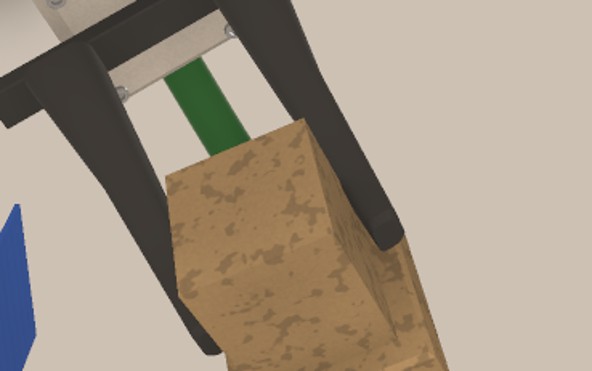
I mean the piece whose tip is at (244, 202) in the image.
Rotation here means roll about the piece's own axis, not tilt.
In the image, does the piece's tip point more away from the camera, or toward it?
toward

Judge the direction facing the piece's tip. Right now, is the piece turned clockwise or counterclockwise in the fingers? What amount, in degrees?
14° clockwise

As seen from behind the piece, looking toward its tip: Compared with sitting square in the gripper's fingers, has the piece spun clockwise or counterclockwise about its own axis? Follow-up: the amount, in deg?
14° counterclockwise
